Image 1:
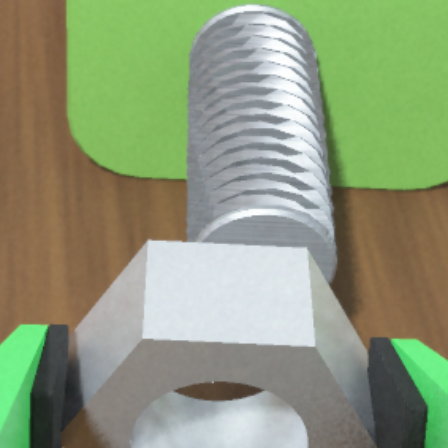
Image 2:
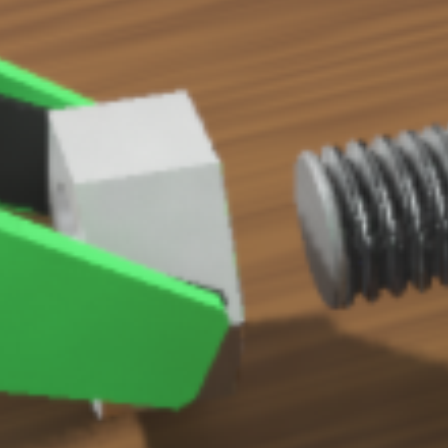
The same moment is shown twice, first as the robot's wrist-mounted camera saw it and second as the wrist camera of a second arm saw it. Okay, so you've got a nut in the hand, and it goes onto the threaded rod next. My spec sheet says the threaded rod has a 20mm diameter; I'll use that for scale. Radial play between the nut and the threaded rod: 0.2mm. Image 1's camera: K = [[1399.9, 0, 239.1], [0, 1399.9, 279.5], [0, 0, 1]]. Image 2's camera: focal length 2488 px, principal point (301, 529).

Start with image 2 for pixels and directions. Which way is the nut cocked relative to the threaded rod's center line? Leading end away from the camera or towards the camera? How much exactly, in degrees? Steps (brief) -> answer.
If it were straight, the nut would be seen about 82° from end-on
It's seen about 81° from end-on
Its back end leans 82 - 81 = 1° towards the camera, so its leading end points away from the camera
=> 1 deg away

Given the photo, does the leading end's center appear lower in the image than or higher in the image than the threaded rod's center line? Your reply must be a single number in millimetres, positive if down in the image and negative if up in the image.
-1.0

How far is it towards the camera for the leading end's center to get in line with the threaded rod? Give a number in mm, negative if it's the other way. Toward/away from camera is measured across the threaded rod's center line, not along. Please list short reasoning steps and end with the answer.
Image 2: leading end at (211, 244), threaded rod at (314, 231)
Image 1: leading end at (218, 343), threaded rod at (262, 268)
Let g be the gap along the axis, d the offset away from image 2's camera, and s the offset downward in image 2
s ≈ -1.0 mm
In image 2 it looks 12.5 mm out along the axis: 0.98 g + 0.19 d = 12.5
In image 1 it looks -5.9 mm across the axis (right is positive): -0.92 d + 0.4 s = -5.9
Solving: g = 11.6 mm, d = 6.0 mm
=> 6.0
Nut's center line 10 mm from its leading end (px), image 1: (218, 401)
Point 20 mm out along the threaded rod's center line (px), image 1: (268, 382)
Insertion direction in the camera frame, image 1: [-0.02, -0.68, 0.73]
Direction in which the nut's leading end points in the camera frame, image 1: [-0.01, -0.65, 0.76]
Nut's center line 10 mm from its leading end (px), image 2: (130, 256)
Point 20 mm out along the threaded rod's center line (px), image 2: (151, 264)
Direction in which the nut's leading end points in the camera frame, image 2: [0.97, -0.17, 0.17]
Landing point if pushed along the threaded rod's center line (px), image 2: (303, 225)
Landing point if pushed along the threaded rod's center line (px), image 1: (217, 279)
